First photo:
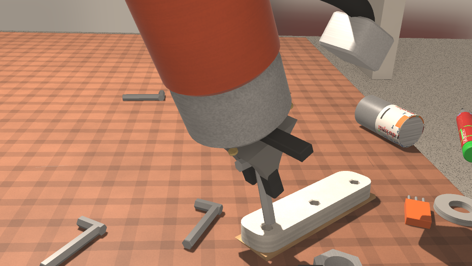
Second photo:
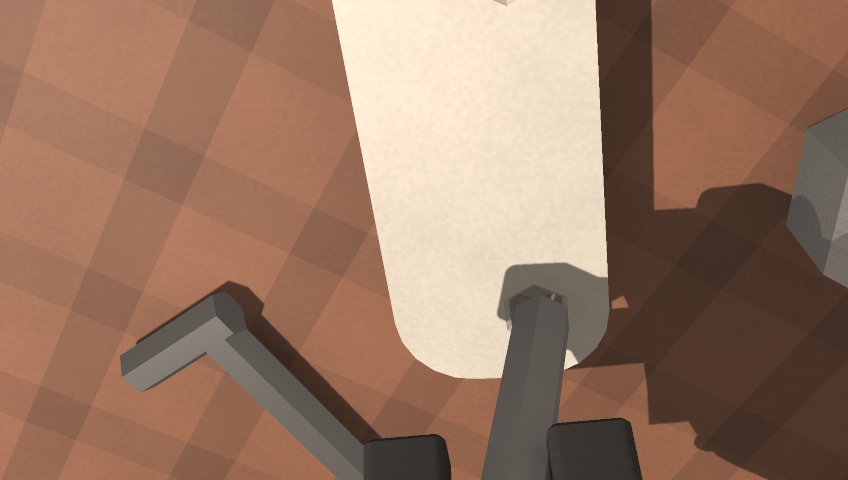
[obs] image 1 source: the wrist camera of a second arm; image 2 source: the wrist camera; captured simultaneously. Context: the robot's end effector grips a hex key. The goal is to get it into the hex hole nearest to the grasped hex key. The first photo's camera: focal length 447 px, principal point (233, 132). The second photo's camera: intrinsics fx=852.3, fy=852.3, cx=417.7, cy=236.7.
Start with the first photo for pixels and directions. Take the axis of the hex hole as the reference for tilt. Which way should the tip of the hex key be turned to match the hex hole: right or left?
Left
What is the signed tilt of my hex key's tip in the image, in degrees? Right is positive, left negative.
9.2°
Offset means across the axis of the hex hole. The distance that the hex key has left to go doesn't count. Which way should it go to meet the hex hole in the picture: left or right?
Left
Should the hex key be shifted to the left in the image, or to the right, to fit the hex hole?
It should be shifted to the left.
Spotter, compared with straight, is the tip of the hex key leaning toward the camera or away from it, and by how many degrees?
Toward the camera, 2.3°
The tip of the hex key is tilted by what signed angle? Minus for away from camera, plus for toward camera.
+2.3°
